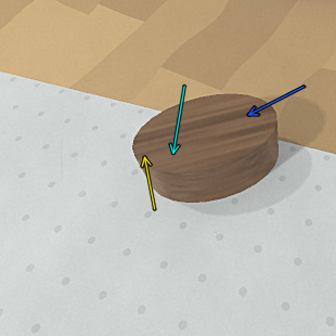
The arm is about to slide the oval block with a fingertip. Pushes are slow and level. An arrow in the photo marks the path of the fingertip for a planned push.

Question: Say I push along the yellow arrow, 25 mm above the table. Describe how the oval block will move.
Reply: It slides, and turns clockwise by about 25° (seen from above).
